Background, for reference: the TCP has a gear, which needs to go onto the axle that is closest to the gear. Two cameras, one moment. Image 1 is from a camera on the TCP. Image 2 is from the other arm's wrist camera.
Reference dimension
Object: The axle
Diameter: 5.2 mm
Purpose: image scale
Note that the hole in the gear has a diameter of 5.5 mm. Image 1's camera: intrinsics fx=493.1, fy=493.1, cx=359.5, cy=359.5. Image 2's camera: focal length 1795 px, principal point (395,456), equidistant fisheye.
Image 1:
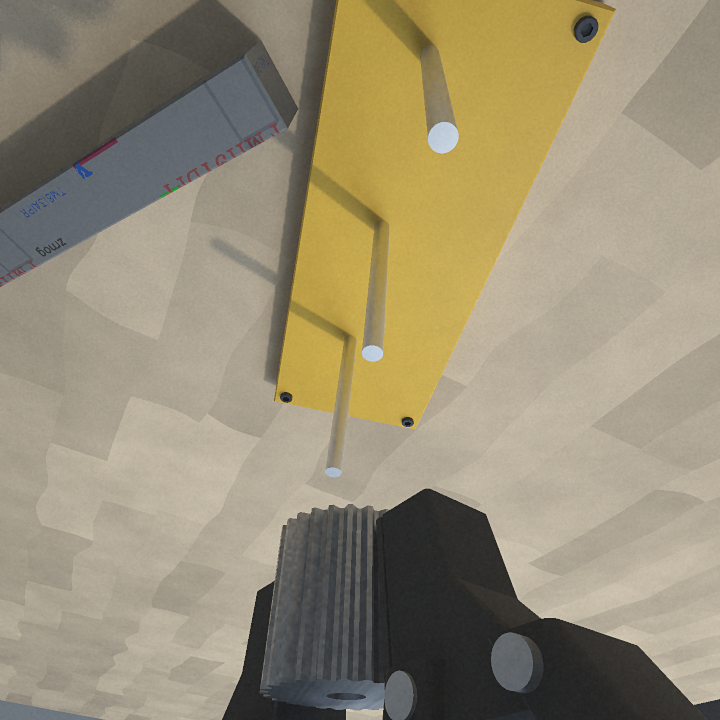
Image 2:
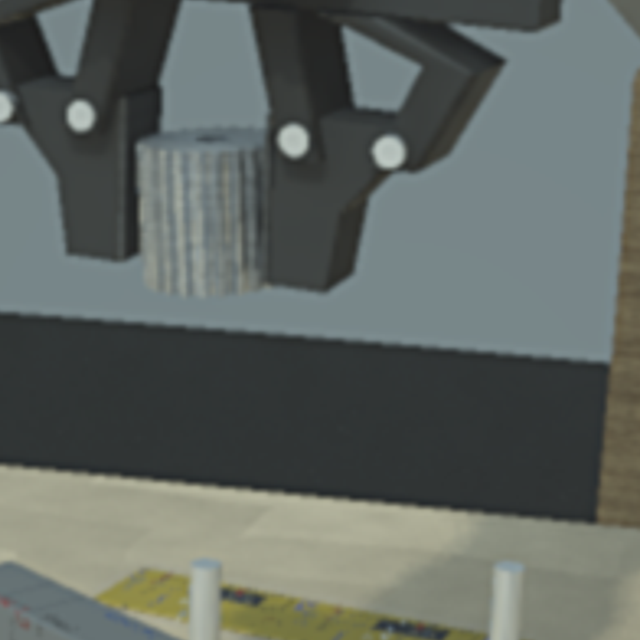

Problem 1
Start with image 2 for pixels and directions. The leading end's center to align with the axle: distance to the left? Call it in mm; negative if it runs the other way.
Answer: 0.7
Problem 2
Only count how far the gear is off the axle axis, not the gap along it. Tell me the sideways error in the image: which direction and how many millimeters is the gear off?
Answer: Right, 0.7 mm
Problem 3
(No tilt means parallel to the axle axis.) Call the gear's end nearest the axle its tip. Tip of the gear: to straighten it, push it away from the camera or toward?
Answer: Toward
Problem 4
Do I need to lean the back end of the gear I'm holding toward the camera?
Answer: No.
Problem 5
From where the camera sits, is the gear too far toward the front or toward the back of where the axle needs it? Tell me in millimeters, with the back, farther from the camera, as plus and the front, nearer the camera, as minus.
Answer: +1.3 mm
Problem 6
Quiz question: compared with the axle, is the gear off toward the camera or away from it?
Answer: Away from it
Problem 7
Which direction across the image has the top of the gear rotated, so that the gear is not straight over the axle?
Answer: Left
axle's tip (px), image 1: (372,353)
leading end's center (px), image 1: (351,536)
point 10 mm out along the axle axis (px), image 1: (370,382)
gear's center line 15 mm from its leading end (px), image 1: (348,635)
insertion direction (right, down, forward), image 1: [0.07, -0.67, 0.74]
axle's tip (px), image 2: (206,563)
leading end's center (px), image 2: (217,277)
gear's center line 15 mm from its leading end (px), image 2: (214,186)
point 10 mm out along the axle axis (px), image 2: (207,506)
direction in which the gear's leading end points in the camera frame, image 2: [0.01, 0.94, 0.34]
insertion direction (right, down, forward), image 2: [-0.05, 0.96, 0.28]
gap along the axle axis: 48.1 mm
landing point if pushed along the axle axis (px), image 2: (210,561)
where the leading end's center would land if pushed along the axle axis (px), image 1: (367,350)
